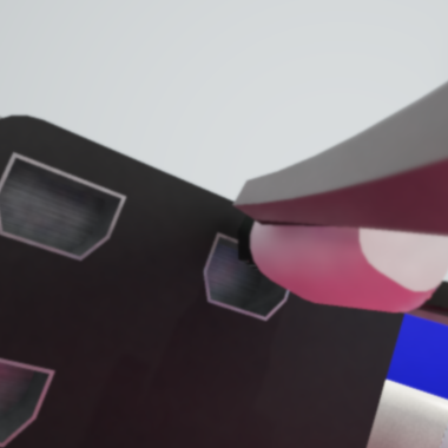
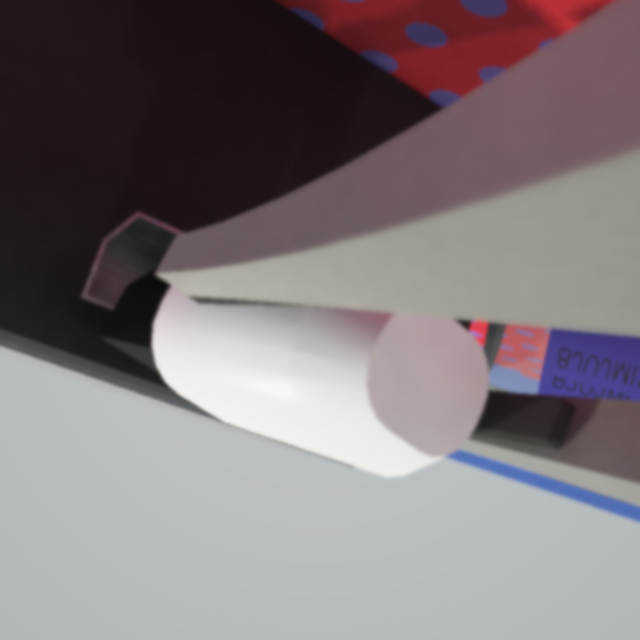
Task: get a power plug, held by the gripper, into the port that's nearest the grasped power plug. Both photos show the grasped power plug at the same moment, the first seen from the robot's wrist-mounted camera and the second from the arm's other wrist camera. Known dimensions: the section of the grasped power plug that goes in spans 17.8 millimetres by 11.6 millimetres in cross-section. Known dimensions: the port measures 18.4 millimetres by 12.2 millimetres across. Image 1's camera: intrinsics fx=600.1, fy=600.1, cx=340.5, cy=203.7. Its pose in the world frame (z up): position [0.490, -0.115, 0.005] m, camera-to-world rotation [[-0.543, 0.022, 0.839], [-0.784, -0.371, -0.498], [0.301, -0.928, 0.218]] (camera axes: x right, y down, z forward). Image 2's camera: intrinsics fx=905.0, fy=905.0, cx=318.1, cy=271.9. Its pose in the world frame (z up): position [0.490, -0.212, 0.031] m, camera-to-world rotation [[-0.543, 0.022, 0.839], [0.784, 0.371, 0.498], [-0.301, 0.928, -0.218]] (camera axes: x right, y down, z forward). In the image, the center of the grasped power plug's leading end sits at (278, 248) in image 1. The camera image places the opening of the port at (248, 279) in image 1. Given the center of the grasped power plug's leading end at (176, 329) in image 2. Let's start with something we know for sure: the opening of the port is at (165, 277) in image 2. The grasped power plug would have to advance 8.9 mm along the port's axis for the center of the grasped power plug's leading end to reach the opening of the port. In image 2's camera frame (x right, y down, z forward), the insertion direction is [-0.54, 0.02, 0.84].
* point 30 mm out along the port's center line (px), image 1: (324, 295)
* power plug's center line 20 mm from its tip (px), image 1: (323, 245)
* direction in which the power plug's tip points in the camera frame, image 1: [-0.47, 0.09, 0.88]
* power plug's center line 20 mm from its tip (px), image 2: (267, 347)
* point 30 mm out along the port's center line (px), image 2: (277, 272)
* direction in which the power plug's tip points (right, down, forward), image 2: [-0.61, -0.05, 0.79]
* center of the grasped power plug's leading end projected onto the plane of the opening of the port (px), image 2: (149, 327)
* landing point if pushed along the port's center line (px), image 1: (258, 246)
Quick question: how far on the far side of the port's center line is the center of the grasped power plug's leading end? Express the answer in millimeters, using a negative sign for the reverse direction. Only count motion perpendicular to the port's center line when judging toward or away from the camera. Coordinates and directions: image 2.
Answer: -2.1
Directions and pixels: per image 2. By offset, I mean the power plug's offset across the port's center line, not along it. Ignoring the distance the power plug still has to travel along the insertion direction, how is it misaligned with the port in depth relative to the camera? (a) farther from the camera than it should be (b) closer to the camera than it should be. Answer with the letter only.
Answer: b
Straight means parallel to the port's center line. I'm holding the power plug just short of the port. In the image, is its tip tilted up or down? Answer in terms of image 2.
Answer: Up
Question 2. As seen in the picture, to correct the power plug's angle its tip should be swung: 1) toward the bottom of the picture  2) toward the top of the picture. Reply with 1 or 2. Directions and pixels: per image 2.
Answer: 1
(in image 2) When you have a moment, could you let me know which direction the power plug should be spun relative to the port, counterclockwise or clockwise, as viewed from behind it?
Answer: Counterclockwise
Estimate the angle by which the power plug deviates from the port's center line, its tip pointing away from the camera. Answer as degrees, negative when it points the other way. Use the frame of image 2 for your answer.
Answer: -5
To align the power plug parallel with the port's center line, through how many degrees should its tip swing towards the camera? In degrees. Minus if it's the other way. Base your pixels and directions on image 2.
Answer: -5
